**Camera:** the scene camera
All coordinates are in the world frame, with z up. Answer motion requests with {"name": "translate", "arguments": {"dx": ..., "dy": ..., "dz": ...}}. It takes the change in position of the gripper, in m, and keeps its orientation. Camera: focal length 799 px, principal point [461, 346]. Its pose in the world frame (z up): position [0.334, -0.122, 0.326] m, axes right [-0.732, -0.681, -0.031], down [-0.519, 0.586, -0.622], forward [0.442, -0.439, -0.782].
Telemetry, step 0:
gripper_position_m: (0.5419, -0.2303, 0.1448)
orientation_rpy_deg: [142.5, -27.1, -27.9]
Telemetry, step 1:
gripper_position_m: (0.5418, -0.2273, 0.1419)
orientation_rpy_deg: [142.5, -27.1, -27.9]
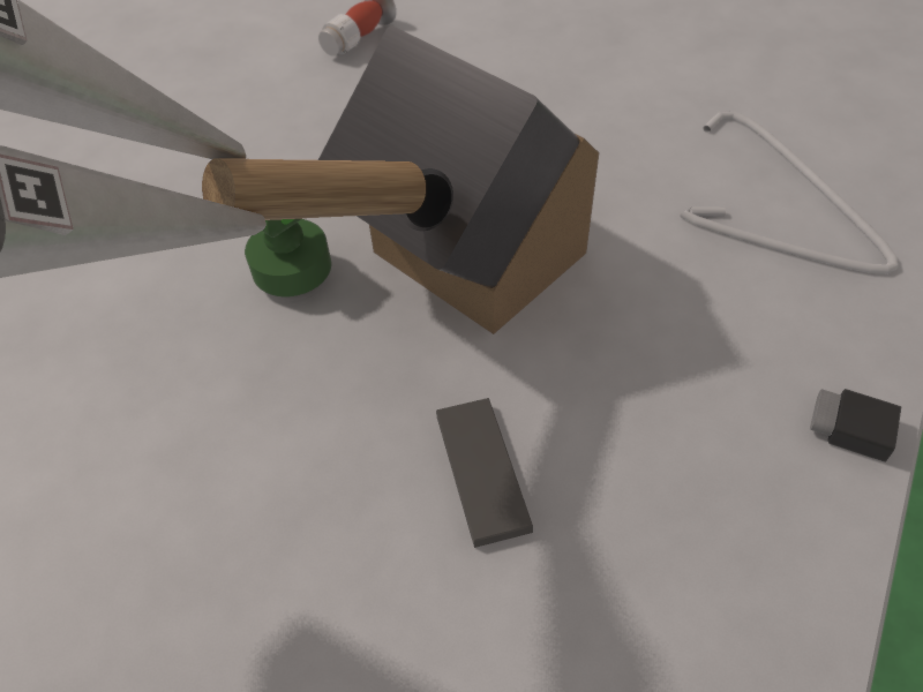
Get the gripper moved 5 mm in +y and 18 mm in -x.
{"name": "translate", "arguments": {"dx": -0.0180, "dy": 0.0050, "dz": 0.0000}}
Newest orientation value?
[142.5, -27.1, -27.9]
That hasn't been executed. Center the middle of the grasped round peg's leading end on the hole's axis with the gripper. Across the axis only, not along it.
{"name": "translate", "arguments": {"dx": 0.0016, "dy": 0.0010, "dz": -0.0009}}
